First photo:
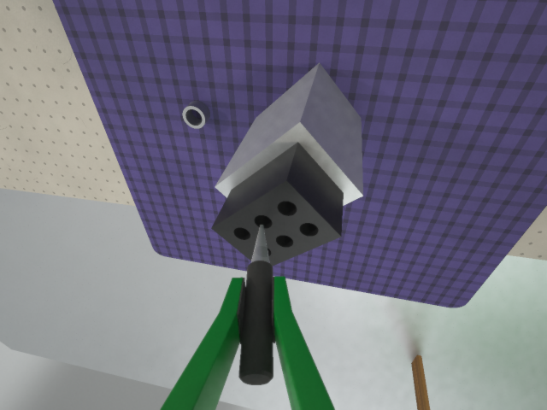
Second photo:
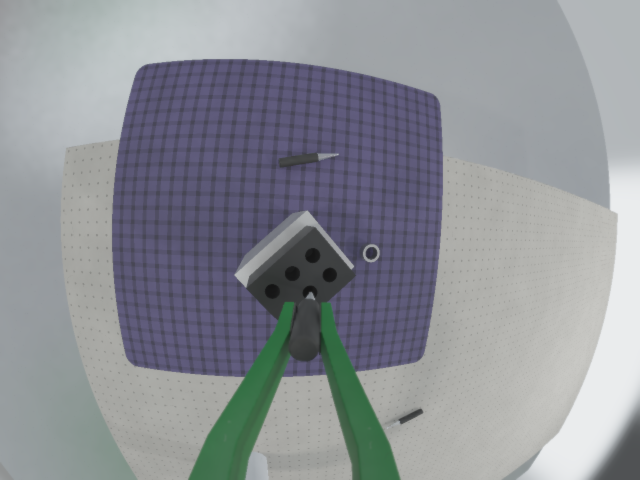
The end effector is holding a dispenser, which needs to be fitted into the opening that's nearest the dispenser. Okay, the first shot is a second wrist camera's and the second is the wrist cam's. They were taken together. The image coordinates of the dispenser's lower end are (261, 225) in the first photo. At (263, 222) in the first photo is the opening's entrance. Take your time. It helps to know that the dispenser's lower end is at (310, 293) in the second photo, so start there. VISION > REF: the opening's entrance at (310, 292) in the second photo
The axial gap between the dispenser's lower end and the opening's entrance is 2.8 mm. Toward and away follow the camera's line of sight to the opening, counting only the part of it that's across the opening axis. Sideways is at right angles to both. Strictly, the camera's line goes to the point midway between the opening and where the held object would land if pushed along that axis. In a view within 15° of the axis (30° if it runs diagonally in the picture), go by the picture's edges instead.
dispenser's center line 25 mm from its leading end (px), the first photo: (260, 262)
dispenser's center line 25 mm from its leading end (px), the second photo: (309, 306)
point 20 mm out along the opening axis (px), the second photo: (315, 301)
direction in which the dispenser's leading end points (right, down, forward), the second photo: [0.00, -0.09, 1.00]
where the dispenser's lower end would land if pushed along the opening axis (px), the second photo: (310, 292)
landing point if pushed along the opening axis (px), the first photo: (263, 222)

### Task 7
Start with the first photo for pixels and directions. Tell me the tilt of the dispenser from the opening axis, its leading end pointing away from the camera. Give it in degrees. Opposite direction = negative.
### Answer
4.2

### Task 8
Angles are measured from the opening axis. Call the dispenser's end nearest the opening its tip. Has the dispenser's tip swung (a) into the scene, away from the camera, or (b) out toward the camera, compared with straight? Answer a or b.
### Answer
a

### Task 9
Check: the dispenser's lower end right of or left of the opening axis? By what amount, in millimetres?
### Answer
0.0 mm

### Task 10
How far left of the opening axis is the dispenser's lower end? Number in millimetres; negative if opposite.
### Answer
0.0

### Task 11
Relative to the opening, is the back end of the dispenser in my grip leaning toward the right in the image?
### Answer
Yes
